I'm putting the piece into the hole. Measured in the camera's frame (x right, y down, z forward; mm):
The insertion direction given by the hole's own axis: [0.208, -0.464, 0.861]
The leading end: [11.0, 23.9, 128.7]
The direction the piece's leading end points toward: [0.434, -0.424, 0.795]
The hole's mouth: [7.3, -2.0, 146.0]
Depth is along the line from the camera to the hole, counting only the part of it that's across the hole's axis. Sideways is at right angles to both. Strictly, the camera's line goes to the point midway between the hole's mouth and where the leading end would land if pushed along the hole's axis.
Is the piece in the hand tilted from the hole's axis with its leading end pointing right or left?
right

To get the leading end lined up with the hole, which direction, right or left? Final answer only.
left

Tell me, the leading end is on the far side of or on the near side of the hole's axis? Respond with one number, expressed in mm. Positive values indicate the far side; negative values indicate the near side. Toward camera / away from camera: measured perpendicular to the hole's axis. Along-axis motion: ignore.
12.5
